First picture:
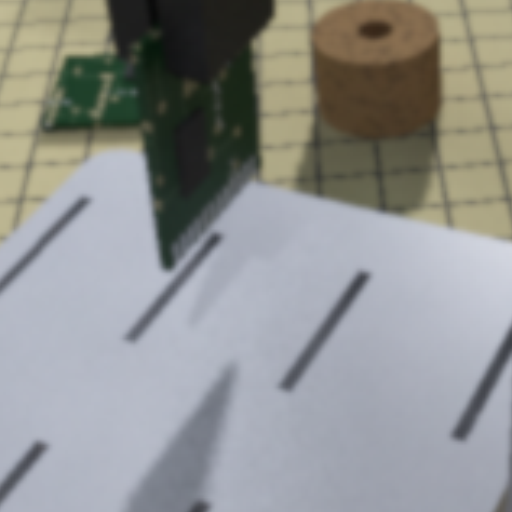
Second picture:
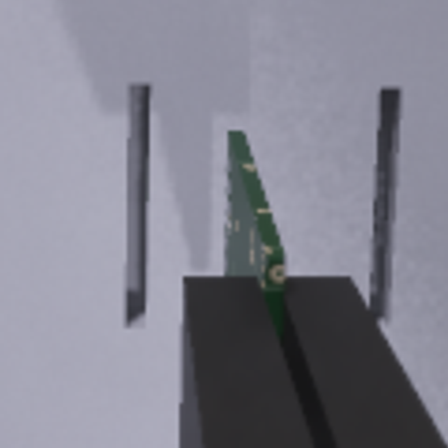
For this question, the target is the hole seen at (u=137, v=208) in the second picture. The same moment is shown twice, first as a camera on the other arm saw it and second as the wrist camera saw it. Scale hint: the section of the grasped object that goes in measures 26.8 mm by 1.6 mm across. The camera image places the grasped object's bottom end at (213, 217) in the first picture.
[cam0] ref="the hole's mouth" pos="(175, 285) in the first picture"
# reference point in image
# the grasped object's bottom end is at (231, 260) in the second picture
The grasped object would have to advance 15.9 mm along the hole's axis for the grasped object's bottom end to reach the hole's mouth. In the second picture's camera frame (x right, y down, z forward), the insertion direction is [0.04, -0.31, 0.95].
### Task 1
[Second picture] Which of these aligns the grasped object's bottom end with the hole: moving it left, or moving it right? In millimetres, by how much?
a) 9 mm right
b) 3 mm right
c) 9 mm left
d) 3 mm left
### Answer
c
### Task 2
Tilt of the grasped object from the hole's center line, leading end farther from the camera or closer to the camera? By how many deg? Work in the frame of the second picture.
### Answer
0°
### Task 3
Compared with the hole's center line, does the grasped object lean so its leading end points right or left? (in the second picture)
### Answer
left
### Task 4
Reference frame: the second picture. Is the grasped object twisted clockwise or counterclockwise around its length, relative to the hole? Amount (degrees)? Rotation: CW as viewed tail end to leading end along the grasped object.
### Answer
0°
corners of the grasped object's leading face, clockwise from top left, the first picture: (253, 165), (262, 168), (170, 273), (161, 270)
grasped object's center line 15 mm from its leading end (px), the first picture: (204, 132)
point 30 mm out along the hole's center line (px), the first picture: (145, 124)
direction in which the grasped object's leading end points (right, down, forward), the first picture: [-0.02, 0.87, 0.50]
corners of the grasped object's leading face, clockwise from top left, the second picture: (227, 130), (243, 130), (235, 385), (220, 385)
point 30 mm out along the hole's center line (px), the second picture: (139, 313)
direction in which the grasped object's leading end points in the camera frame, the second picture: [0.00, -0.30, 0.95]
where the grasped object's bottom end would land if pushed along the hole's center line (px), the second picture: (224, 208)
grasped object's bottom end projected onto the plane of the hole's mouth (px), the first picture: (227, 299)
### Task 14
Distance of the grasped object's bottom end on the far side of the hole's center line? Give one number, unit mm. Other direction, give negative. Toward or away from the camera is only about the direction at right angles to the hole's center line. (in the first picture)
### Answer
-5
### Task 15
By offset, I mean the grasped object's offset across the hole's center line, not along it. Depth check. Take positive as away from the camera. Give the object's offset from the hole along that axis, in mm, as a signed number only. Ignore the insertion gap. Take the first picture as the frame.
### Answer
-5
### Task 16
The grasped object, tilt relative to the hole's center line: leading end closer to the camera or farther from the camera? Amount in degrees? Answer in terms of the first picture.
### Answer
1° farther
